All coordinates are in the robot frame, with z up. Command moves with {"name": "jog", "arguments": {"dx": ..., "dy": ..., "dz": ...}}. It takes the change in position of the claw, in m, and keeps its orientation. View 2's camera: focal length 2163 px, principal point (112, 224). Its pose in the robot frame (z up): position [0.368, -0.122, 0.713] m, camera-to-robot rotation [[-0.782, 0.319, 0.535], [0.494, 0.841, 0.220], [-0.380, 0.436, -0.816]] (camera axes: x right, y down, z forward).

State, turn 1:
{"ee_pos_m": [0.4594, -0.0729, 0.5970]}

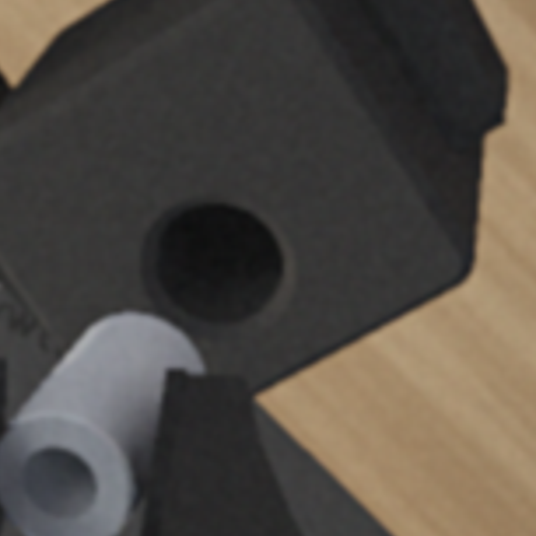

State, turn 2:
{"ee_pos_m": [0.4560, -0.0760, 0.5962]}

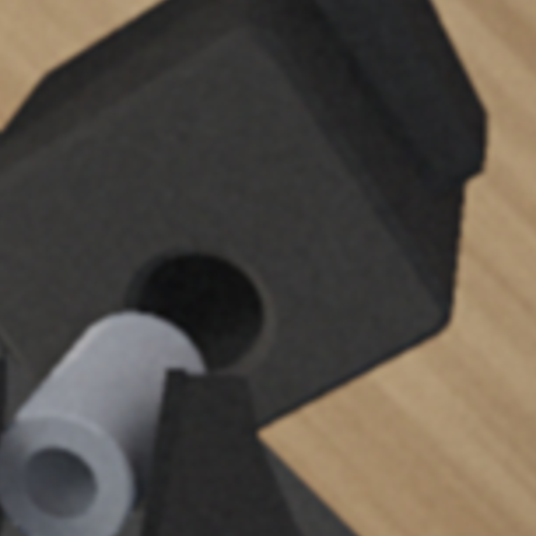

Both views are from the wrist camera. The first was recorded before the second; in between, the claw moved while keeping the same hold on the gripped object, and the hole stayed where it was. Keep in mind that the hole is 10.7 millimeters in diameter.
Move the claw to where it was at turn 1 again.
{"name": "jog", "arguments": {"dx": 0.0034, "dy": 0.0031, "dz": 0.0008}}
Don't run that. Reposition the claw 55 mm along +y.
{"name": "jog", "arguments": {"dx": 0.0000, "dy": 0.0550, "dz": 0.0000}}
